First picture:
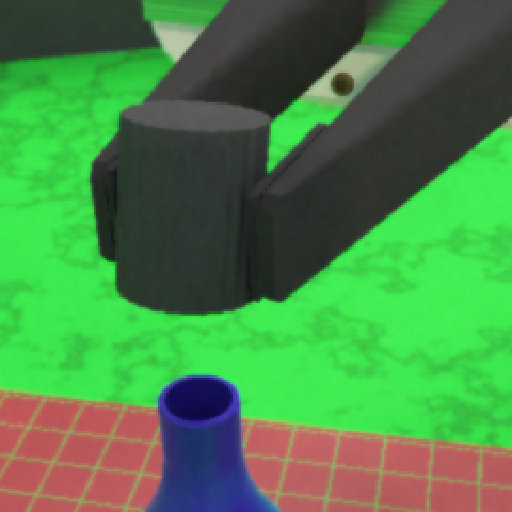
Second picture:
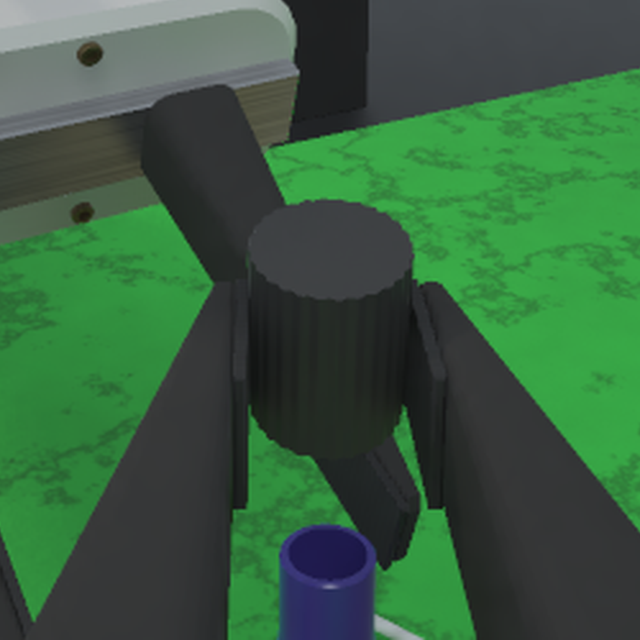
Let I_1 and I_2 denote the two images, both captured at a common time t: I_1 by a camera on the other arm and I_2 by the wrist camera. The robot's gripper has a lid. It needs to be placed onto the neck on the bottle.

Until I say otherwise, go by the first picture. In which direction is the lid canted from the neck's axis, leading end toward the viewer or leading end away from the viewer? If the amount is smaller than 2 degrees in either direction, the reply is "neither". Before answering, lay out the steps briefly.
If it were straight, the lid would be seen about 57° from end-on
It's seen about 69° from end-on
Its back end leans 69 - 57 = 12° away from the viewer, so its leading end points toward the viewer
So: toward
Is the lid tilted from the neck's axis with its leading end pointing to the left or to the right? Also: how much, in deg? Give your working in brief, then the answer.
Leading end at (186, 288)
20 mm back along its center line: (194, 133)
If it were straight, that would be at (174, 144)
The difference has a component of 20.8 px to the right
At about 8.47 px/mm, that's 20.8 / 8.47 = 2.5 mm
Its back end leans asin(2.5 / 20) = 7° that way, so its leading end points to the left
So: 7 degrees left
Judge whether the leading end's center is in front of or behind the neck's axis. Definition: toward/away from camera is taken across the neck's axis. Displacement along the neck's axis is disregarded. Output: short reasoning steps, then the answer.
The first picture: leading end at (186, 288), neck at (198, 398)
The second picture: leading end at (325, 400), neck at (327, 553)
Let g be the gap along the axis, d the offset away from the first picture's camera, and s the offset to the right in the first picture
s ≈ -0.4 mm
In the first picture it looks 14.0 mm out along the axis: 0.77 g + 0.64 d = 14.0
In the second picture it looks 16.4 mm out along the axis: 0.8 g - 0.49 d - 0.34 s = 16.4
Solving: g = 19.4 mm, d = -1.5 mm
So: in front
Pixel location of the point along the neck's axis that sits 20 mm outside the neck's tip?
(189, 278)
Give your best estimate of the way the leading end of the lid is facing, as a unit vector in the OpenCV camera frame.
[-0.05, 0.93, 0.37]
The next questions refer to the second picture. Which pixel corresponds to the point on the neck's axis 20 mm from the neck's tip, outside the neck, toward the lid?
(329, 401)
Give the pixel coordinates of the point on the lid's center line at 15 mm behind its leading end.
(329, 298)
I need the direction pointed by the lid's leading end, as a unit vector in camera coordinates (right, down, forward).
[0.00, 0.90, 0.44]
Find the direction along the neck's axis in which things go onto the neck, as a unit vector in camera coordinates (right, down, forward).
[0.00, 0.98, 0.21]
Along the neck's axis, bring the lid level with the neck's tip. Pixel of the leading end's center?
(324, 545)
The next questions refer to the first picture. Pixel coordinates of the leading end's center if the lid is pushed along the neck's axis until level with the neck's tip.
(196, 405)
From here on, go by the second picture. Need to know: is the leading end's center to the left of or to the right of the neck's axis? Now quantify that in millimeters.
0.5 mm left
